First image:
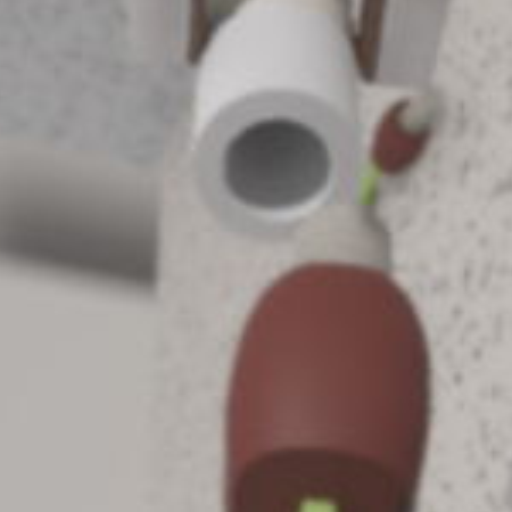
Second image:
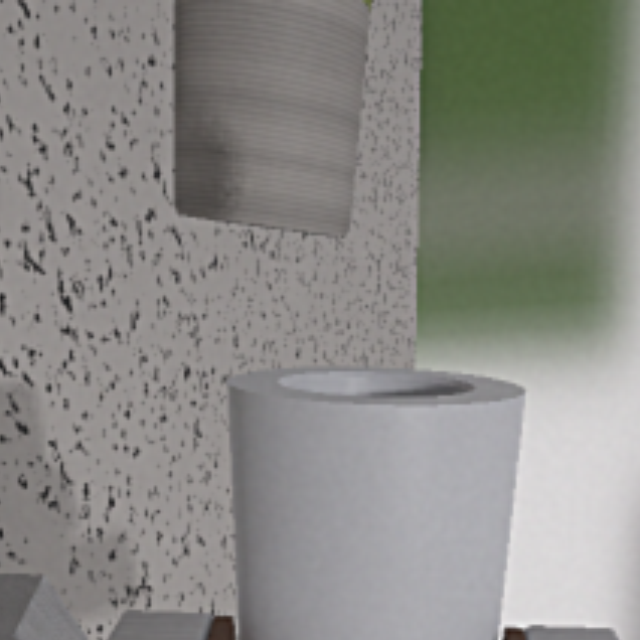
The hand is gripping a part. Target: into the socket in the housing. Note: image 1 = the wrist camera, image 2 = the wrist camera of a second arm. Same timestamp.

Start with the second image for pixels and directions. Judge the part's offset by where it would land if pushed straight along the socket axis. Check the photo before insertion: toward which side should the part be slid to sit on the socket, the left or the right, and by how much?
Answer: The right, 8.5 mm

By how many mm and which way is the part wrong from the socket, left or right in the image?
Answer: 8.5 mm left

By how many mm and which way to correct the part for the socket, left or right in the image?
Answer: 8.5 mm right

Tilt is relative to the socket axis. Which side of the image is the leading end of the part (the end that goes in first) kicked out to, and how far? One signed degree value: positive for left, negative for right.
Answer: 5°

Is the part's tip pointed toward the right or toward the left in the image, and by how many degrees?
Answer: Toward the left, 5°

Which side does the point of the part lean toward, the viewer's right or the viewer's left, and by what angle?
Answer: The viewer's left, 5°

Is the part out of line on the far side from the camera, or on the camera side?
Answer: On the far side from the camera, 3.6 mm.

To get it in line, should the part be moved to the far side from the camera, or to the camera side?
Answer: To the camera side, 3.6 mm.
